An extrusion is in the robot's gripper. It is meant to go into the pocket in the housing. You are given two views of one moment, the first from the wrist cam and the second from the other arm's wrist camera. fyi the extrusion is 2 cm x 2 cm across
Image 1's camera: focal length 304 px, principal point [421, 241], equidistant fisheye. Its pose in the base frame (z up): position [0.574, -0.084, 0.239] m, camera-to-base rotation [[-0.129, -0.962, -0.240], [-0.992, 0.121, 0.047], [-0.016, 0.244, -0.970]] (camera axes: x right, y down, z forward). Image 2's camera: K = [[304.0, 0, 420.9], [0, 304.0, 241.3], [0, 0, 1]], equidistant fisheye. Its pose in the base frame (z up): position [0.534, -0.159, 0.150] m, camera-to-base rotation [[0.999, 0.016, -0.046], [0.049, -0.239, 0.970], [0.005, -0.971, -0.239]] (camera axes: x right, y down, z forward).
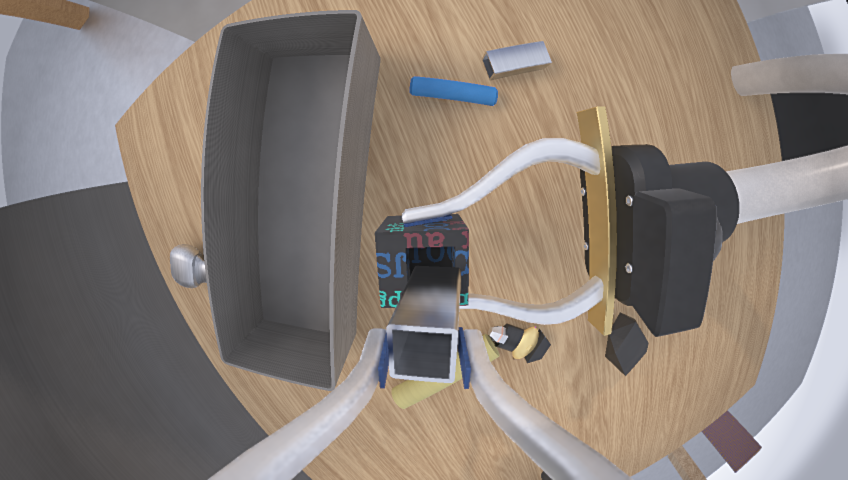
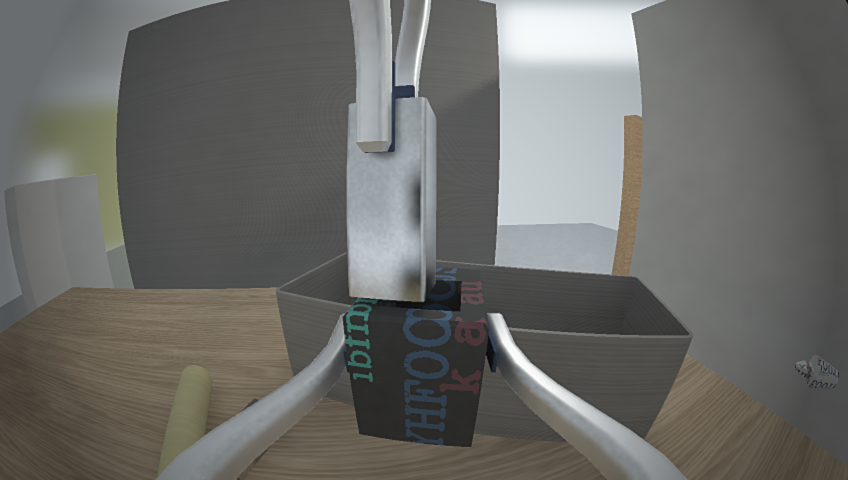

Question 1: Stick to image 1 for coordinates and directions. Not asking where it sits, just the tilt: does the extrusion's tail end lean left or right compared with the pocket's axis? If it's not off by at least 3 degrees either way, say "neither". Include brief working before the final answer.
Tip at [437, 288]
30 mm back along its center line: [429, 323]
If it were straight, that would be at [440, 322]
The difference has a component of 11.0 px left
At about 2.93 px/mm, that's 11.0 / 2.93 = 3.8 mm
Its tail end leans asin(3.8 / 30) = 7° that way, so its tip points right
=> Left
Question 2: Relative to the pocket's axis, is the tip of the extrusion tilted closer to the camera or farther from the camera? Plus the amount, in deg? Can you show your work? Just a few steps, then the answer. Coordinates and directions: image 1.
Tip at [437, 288]
30 mm back along its center line: [429, 323]
If it were straight, that would be at [440, 322]
The difference has a component of 1.3 px farther from the camera
At about 2.53 px/mm, that's 1.3 / 2.53 = 0.5 mm
Its tail end leans asin(0.5 / 30) = 1° that way, so its tip points closer to the camera
=> Closer, 1 degree
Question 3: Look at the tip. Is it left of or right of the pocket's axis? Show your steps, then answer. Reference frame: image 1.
Tip at [437, 288], pocket at [431, 270]
Gap along the axis ≈ 1.6 mm
Pushed straight in, it lands at [437, 286]
Its miss has a component of 4.9 px right
Scale that way ≈ 2.31 px/mm
Offset = 4.9 / 2.31 = 2.1 mm
=> Right
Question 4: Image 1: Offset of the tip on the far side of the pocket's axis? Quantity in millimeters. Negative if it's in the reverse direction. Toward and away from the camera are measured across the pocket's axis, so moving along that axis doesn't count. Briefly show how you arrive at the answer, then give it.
Image 1: tip at [437, 288], pocket at [431, 270]
Image 2: tip at [395, 288], pocket at [423, 292]
Let g be the gap along the axis, d the offset away from image 1's camera, and s the offset to the right in image 1
s ≈ 2.1 mm
In image 1 it looks 7.7 mm out along the axis: 0.33 g + 0.94 d - 0.02 s = 7.7
In image 2 it looks 0.9 mm out along the axis: 0.92 g + 0.04 d - 0.4 s = 0.9
Solving: g = 1.6 mm, d = 7.7 mm
=> 7.7
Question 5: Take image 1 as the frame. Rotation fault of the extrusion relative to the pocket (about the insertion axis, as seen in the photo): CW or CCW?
CW
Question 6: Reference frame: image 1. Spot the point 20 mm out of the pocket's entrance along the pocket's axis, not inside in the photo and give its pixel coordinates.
[431, 288]
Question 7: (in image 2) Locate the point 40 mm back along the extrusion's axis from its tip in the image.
[395, 141]
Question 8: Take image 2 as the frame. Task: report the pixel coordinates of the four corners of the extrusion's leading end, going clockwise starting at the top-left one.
[347, 296], [372, 278], [436, 281], [425, 302]
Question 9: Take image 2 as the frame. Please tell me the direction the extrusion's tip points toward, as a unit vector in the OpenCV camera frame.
[0.00, 0.99, 0.12]
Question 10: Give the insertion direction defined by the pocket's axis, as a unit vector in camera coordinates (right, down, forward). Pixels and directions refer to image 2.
[-0.01, 0.97, 0.24]
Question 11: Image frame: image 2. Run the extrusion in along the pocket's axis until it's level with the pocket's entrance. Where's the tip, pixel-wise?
[395, 294]
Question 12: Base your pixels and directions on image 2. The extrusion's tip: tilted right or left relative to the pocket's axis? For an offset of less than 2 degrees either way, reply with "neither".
neither
